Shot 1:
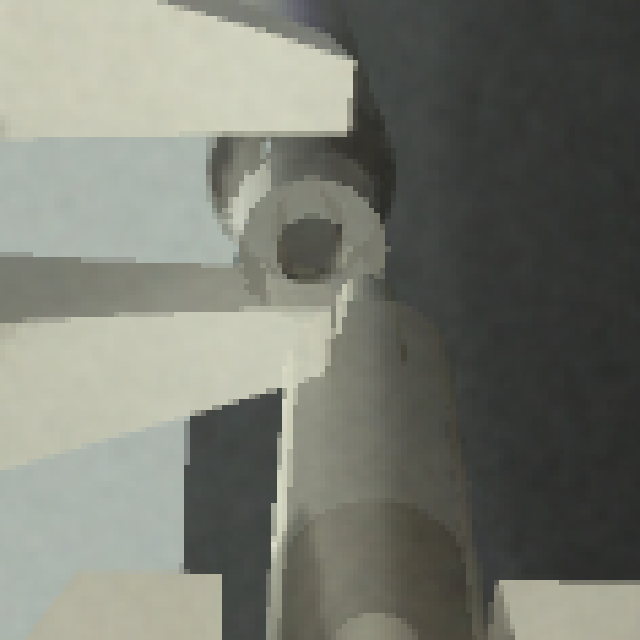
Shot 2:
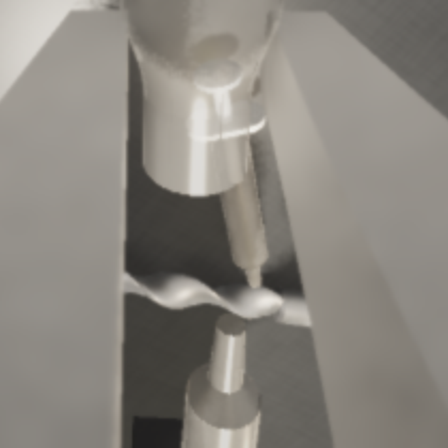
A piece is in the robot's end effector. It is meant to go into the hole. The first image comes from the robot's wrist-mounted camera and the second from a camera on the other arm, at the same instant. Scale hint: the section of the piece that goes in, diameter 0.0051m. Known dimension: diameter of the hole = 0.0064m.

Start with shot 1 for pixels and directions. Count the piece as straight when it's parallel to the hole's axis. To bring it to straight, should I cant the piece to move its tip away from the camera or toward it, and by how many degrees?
Tip away from the camera, 2°
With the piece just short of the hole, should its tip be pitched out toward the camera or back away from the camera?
Back away from the camera
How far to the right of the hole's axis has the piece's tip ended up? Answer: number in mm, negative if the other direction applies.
4
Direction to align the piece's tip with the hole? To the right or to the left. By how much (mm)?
left, 4 mm
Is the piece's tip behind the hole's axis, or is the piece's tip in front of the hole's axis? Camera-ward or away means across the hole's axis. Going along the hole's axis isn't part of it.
in front
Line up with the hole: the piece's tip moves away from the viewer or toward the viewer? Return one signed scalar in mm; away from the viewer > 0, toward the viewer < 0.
5
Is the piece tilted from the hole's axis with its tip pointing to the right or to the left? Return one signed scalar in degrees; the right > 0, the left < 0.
4
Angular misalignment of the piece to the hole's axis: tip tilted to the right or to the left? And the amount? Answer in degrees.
right, 4 deg
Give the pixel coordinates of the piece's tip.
(367, 301)
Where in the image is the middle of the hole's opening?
(312, 250)
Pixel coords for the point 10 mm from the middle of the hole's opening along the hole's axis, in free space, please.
(318, 290)
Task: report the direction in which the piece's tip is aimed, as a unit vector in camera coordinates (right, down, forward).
[0.03, -0.43, 0.90]
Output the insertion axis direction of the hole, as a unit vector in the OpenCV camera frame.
[-0.04, -0.39, 0.92]
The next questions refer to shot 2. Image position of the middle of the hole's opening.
(194, 160)
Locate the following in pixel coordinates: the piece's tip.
(231, 324)
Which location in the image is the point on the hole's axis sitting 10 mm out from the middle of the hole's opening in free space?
(192, 226)
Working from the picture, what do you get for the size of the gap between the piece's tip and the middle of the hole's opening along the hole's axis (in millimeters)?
29 mm
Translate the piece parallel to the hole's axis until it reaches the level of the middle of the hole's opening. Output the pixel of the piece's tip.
(241, 150)
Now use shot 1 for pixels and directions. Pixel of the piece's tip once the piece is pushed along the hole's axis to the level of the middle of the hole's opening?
(341, 184)
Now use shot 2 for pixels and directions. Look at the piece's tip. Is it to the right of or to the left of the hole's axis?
right
